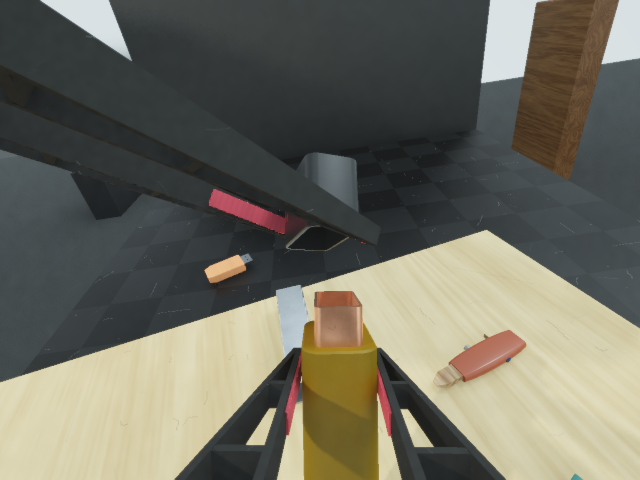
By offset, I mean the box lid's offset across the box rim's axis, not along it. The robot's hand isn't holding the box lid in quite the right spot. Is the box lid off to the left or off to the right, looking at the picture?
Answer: It's off to the left.

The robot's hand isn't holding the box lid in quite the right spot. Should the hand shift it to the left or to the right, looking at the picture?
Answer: It should shift it to the right.

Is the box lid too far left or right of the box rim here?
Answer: left

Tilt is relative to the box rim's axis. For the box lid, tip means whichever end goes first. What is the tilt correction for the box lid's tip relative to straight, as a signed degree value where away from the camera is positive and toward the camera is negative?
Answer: +16°

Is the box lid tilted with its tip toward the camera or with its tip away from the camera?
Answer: It's tilted 16° with its tip toward the camera.

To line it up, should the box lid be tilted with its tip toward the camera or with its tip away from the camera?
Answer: Tilt it 16° with its tip away from the camera.
